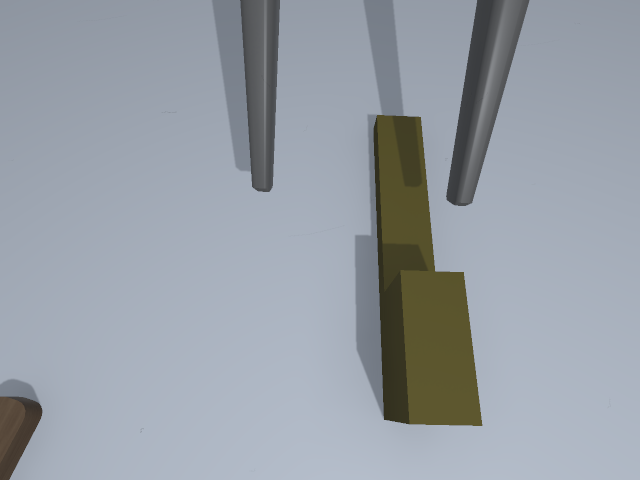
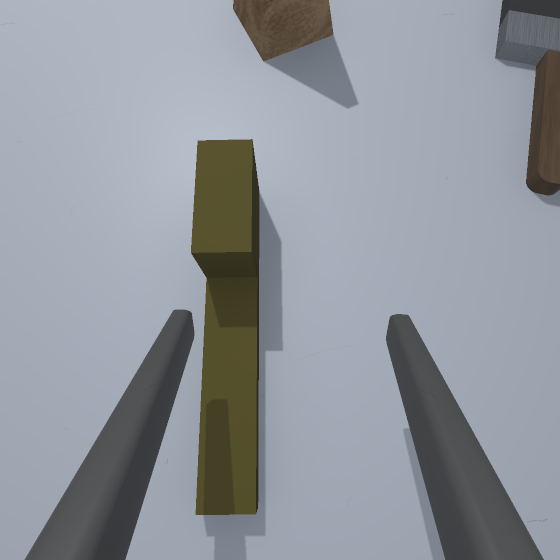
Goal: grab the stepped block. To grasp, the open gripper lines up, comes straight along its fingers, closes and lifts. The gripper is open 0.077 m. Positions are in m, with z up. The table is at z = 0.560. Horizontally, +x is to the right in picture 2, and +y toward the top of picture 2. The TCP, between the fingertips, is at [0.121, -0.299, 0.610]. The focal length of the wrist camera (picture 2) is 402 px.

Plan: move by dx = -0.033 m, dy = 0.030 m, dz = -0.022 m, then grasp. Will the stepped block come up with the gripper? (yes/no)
yes

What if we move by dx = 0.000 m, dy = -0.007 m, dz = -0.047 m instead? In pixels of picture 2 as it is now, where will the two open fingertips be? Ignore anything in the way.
[213, 355] and [366, 358]

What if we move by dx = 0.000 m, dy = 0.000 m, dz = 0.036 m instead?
[167, 300] and [414, 305]
